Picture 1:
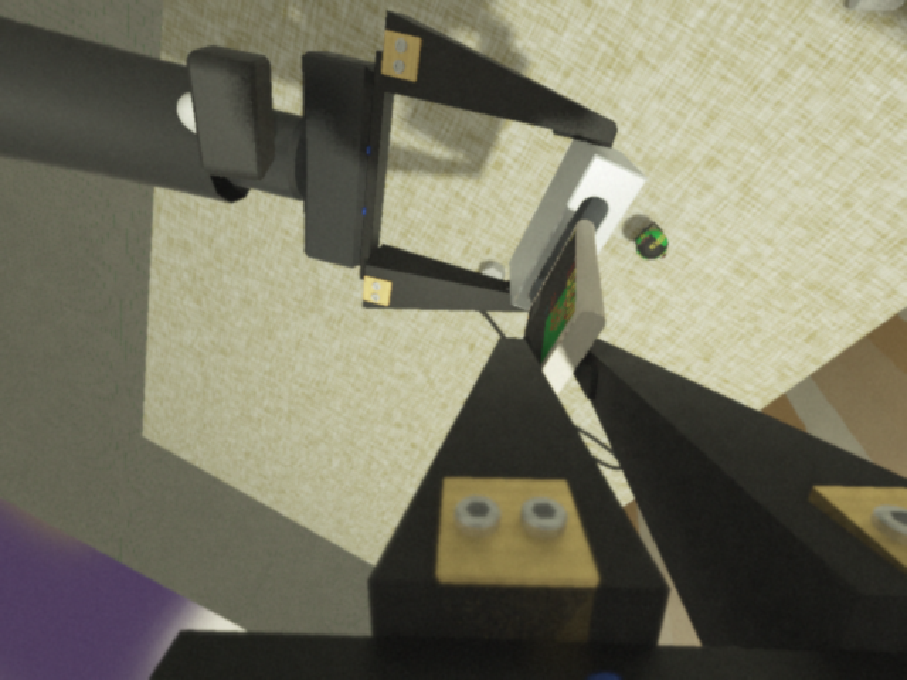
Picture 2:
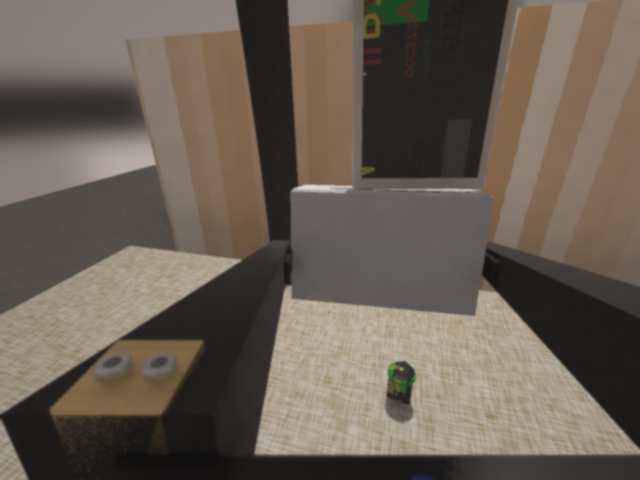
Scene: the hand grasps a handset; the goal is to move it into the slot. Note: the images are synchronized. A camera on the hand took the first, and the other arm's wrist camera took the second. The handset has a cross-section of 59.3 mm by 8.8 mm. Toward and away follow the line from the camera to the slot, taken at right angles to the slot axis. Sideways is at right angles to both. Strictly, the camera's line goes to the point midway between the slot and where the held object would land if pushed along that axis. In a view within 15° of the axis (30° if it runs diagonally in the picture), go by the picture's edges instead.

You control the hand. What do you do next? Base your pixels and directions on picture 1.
Swing the handset's tail end 7 degrees right and 8 degrees farther from the camera, pivoting on its tip. Move the handset 5 mm right and 7 mm closer to the camera. Then push it straight in.
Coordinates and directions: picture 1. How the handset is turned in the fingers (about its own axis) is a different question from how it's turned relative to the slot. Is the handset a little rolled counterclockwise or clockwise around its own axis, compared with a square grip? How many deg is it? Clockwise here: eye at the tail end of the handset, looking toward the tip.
21 degrees clockwise
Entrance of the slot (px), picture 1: [566, 255]
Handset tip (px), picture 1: [559, 271]
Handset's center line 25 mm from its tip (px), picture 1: [557, 290]
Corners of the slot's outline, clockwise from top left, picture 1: [587, 192], [613, 204], [548, 309], [524, 300]
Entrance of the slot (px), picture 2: [396, 189]
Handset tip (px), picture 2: [415, 186]
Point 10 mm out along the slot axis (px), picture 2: [398, 168]
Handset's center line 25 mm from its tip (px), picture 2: [420, 130]
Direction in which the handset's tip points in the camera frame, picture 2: [0.04, 0.91, 0.41]
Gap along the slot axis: 2 mm
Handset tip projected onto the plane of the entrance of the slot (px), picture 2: [415, 190]
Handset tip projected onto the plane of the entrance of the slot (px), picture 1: [558, 270]
